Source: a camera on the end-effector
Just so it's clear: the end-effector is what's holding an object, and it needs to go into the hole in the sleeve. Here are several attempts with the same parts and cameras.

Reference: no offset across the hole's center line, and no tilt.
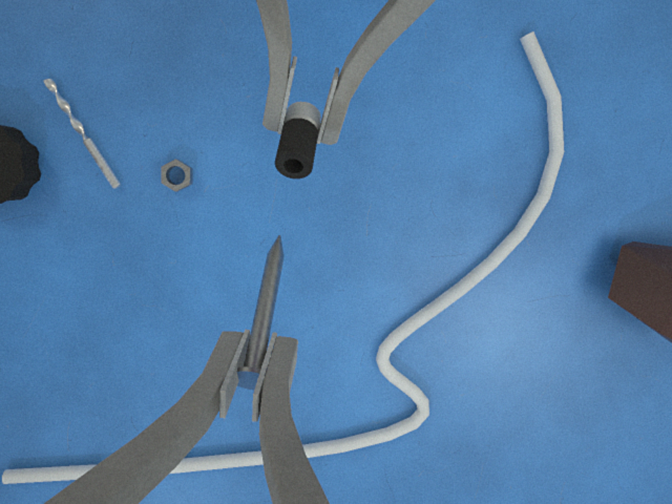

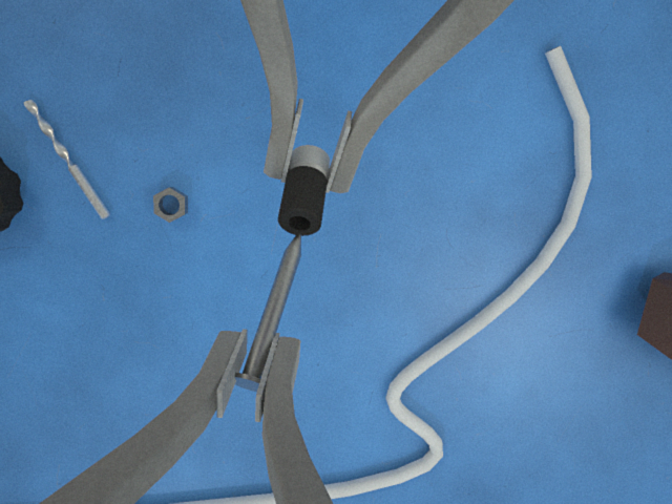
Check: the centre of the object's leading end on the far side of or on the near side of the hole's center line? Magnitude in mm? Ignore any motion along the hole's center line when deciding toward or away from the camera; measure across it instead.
1 mm to the far side
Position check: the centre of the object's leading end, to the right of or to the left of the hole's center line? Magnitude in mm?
1 mm right
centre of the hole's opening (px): (299, 223)
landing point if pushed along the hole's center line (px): (301, 226)

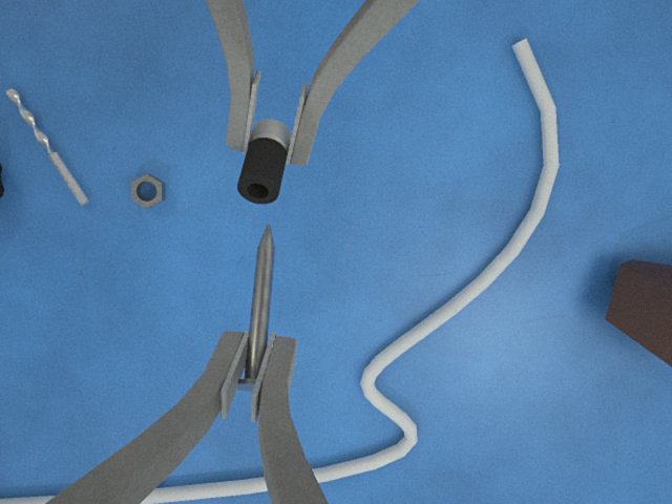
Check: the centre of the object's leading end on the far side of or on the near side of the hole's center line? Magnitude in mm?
1 mm to the near side
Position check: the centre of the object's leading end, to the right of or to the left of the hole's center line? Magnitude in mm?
5 mm right
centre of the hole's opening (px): (257, 191)
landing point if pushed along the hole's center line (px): (275, 191)

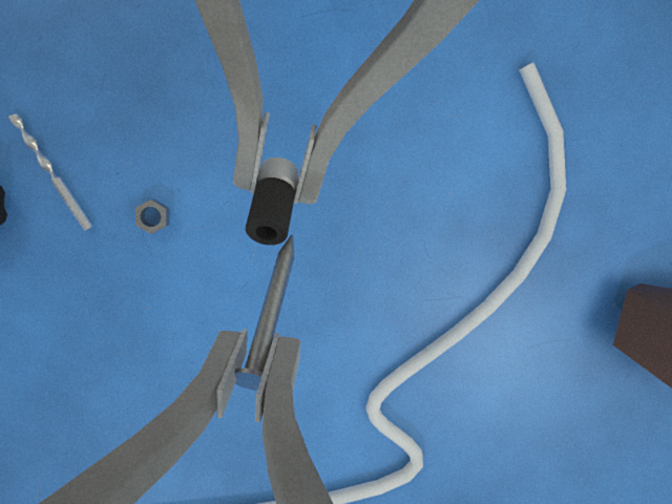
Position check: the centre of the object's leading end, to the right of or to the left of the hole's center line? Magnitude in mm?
7 mm right
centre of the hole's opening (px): (266, 233)
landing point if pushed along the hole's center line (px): (292, 234)

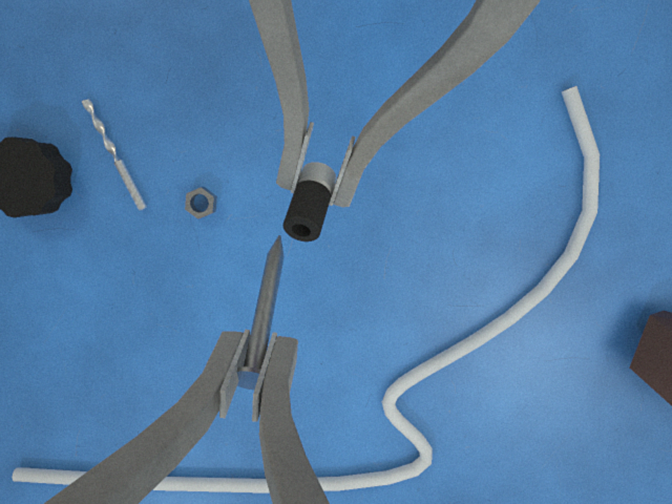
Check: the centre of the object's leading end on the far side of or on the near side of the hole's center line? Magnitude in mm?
9 mm to the near side
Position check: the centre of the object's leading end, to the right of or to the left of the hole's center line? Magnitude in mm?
5 mm left
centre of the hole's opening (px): (301, 230)
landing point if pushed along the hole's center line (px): (290, 204)

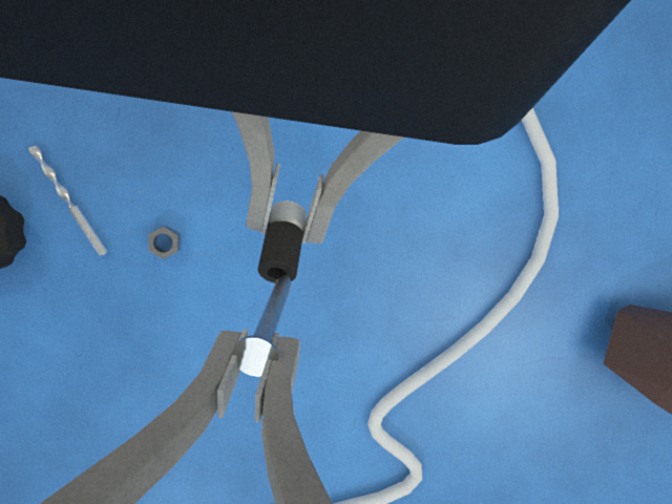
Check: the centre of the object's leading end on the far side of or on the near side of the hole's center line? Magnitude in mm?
1 mm to the near side
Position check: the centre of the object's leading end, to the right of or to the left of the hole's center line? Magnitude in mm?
3 mm right
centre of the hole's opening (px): (276, 273)
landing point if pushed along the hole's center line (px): (287, 273)

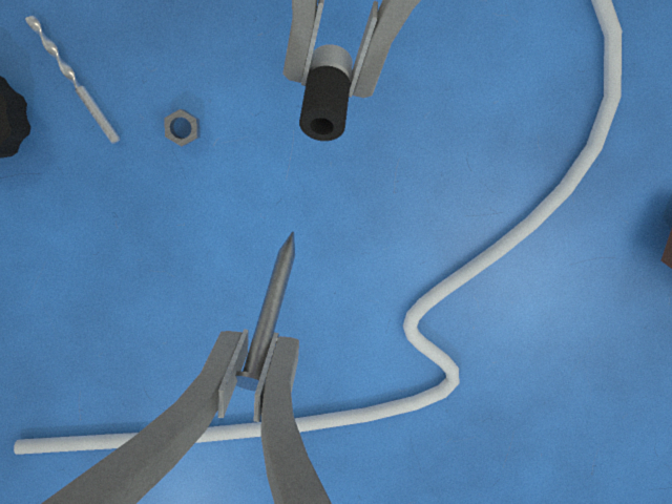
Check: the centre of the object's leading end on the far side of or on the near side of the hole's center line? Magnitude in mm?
20 mm to the far side
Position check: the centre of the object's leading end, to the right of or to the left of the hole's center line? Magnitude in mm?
3 mm left
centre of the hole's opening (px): (322, 126)
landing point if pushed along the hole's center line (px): (302, 176)

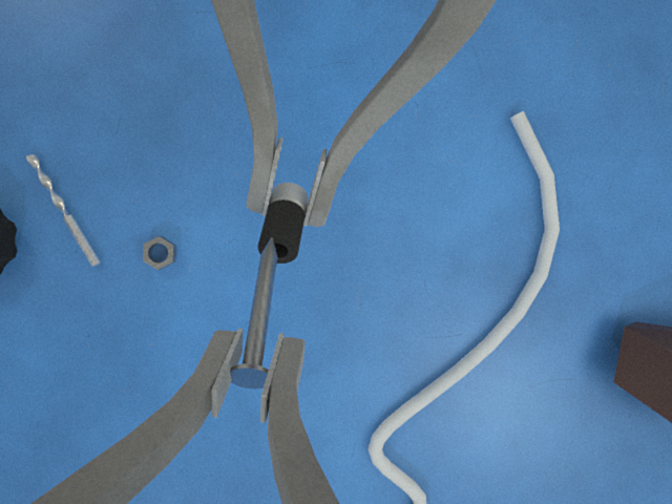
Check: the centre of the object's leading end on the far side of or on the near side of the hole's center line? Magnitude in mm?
5 mm to the near side
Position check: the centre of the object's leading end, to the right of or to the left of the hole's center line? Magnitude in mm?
2 mm left
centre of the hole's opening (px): (277, 250)
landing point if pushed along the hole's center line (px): (272, 236)
